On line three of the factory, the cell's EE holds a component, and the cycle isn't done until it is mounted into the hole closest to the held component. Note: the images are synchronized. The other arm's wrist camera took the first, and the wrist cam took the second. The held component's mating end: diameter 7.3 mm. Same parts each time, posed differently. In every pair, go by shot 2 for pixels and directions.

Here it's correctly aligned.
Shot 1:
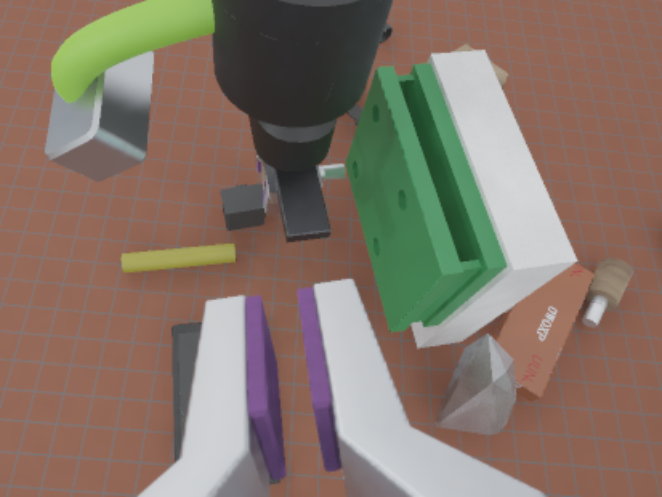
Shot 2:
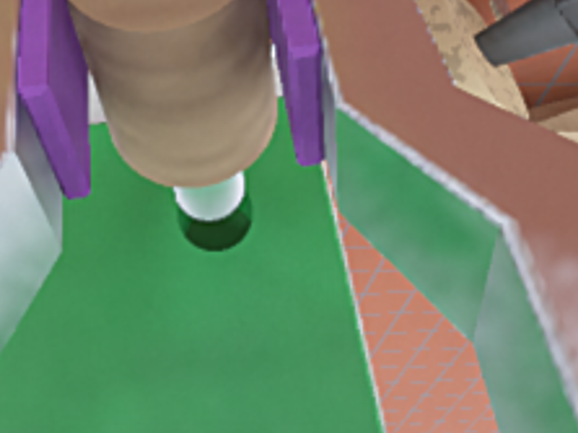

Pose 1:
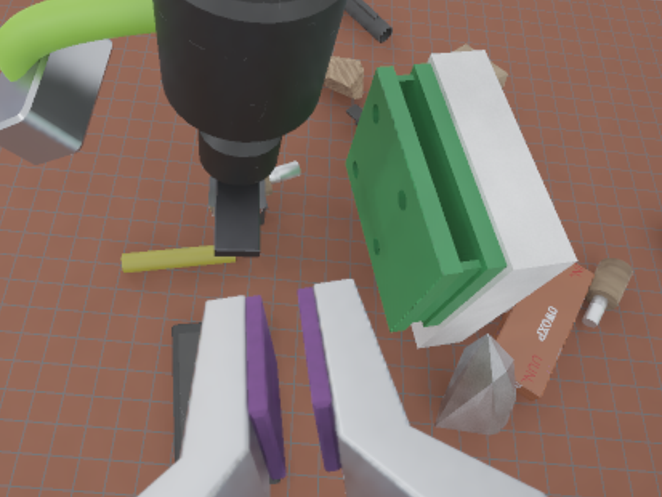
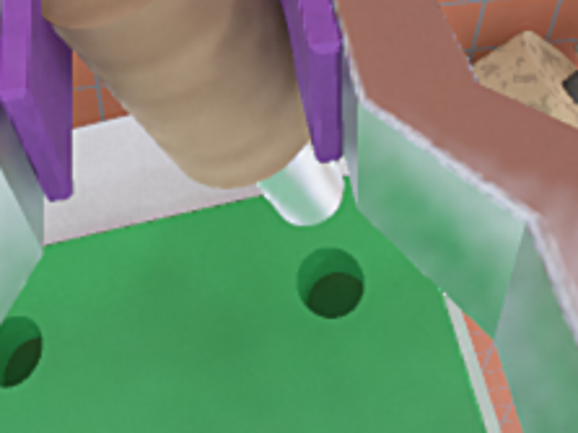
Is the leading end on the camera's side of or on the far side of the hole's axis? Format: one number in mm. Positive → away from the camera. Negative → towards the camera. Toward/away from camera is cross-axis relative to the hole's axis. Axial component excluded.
-4

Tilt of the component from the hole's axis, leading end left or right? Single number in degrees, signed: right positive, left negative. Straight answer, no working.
10

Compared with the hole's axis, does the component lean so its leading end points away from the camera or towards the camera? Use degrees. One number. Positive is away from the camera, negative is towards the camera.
-5

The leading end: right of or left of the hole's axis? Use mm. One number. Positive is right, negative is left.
2
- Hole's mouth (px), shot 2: x=330, y=281
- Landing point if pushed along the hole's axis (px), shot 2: x=354, y=308

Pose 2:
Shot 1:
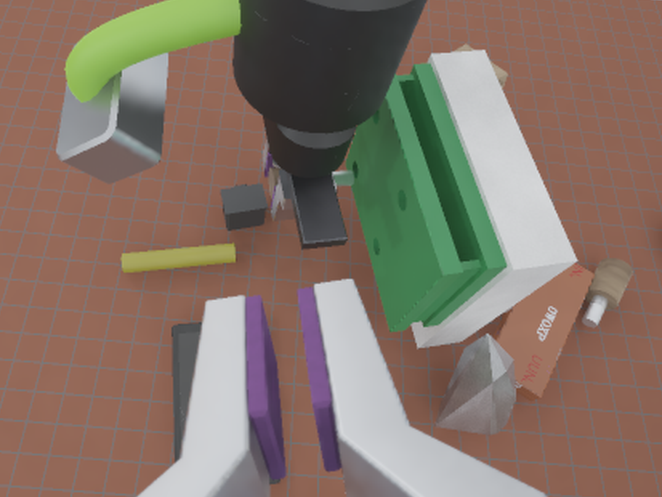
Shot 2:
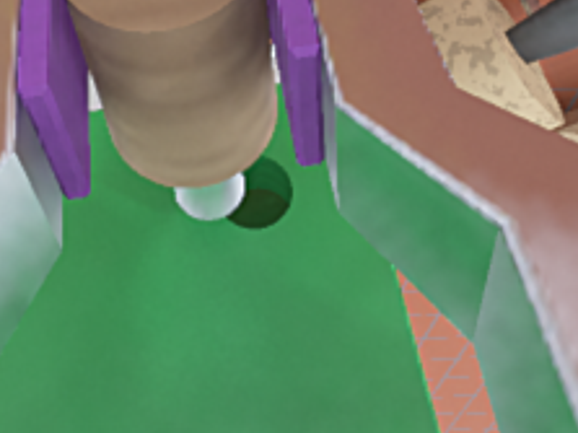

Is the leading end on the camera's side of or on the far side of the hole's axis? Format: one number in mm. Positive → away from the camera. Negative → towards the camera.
0

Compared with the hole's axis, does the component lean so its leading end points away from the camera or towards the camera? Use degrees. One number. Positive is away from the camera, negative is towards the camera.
2

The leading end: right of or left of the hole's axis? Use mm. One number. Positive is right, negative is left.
-5
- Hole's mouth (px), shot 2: x=253, y=190
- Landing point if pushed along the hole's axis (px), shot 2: x=212, y=201

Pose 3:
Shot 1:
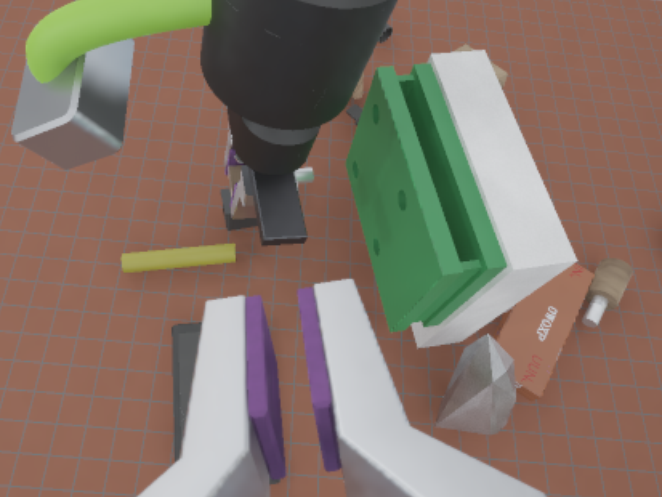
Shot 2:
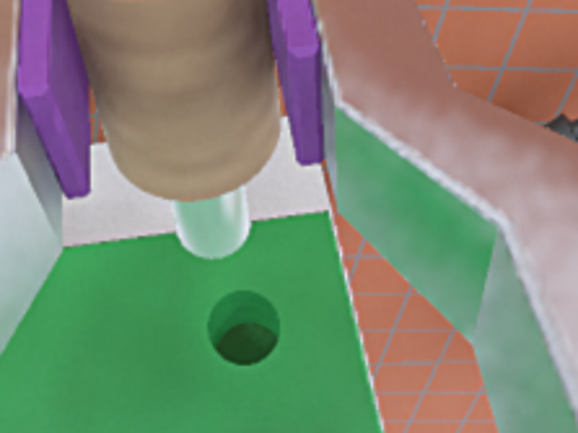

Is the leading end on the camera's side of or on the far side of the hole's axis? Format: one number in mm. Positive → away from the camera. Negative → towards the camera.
-1

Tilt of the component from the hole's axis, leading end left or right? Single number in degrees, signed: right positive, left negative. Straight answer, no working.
0

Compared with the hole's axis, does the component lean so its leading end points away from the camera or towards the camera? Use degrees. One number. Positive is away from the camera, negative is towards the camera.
0

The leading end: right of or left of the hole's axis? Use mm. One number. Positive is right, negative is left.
-1
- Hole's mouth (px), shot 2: x=243, y=326
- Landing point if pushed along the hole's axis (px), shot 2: x=236, y=339

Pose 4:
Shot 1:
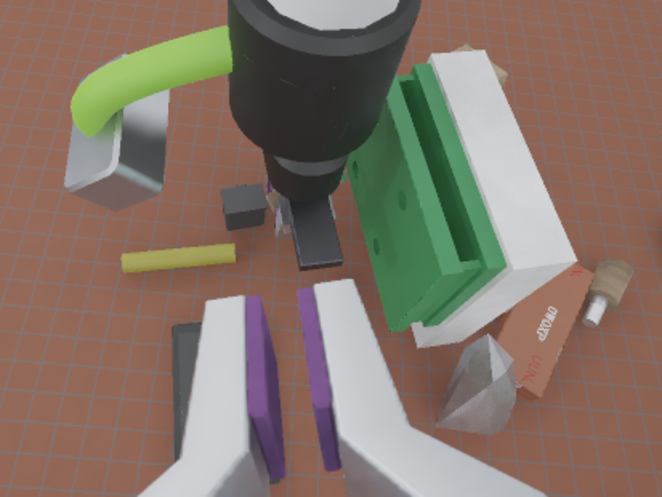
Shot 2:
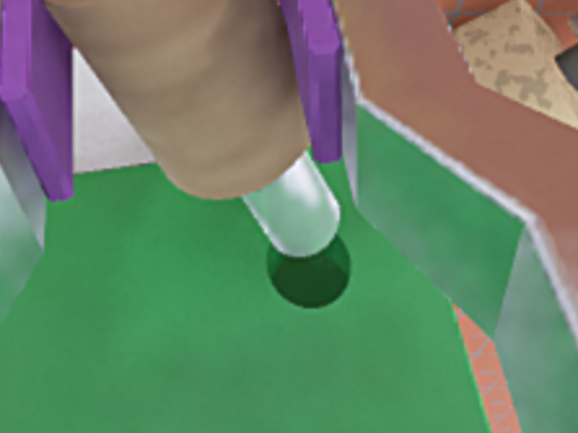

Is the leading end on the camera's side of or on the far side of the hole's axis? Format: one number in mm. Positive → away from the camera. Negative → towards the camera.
2

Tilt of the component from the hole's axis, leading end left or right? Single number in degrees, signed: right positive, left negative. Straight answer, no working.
19

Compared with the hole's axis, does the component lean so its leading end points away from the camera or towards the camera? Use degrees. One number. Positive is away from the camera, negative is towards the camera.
-10

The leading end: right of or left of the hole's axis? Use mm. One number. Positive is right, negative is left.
0
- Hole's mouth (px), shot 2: x=308, y=263
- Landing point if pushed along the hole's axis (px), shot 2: x=306, y=245
